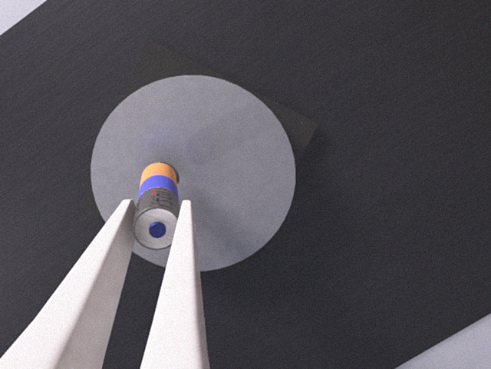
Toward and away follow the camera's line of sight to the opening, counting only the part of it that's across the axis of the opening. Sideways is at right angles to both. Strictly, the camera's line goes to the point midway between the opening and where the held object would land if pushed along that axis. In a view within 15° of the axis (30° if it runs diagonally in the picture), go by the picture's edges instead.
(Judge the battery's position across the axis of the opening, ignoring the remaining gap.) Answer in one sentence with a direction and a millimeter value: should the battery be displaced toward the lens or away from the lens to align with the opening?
It should be displaced 3 mm away from the lens.
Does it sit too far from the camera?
No.
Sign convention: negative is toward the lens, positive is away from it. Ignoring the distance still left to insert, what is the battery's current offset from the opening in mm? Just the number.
-3
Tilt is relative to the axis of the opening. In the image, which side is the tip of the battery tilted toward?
Left
